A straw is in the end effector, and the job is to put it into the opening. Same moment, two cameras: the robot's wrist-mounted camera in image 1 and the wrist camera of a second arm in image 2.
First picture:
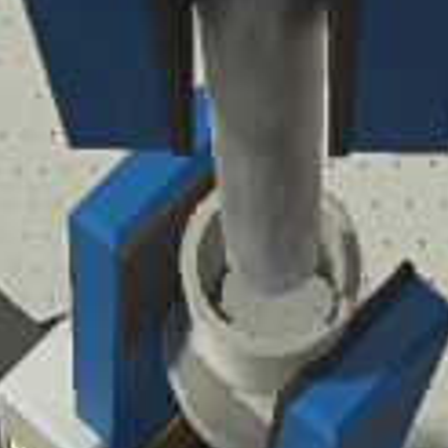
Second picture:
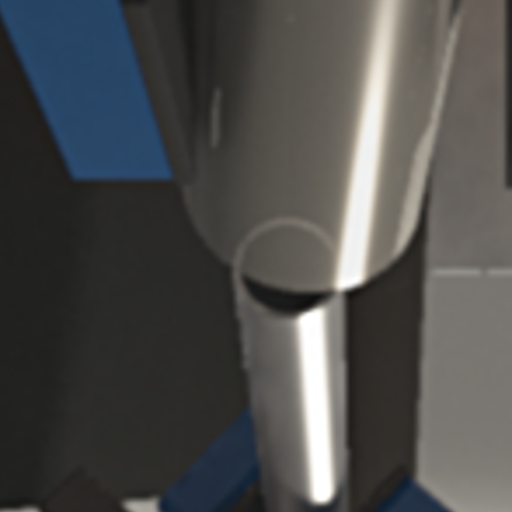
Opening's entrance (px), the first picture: [271, 263]
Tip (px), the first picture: [272, 250]
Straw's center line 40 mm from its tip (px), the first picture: [264, 67]
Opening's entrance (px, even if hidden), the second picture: [301, 190]
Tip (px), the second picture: [287, 268]
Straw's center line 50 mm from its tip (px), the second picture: [306, 502]
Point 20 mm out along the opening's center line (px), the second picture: [285, 335]
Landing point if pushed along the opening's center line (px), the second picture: [295, 194]
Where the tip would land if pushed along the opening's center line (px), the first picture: [272, 268]

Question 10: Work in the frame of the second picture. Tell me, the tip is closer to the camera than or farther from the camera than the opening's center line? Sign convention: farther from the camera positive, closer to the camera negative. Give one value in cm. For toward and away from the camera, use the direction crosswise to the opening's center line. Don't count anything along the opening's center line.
0.0

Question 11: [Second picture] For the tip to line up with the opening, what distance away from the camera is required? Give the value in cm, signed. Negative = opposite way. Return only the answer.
0.0

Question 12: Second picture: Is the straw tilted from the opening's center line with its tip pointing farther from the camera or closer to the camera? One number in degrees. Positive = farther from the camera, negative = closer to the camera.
-6

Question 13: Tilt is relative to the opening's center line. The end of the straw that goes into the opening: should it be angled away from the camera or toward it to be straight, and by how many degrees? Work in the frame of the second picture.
Away from the camera, 6°

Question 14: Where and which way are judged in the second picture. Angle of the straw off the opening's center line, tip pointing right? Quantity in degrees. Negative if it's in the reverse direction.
-6

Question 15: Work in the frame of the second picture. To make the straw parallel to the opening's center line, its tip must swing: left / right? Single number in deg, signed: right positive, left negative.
6

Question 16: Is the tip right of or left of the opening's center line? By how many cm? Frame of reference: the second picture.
0.0 cm

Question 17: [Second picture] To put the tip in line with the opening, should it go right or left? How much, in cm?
0.0 cm
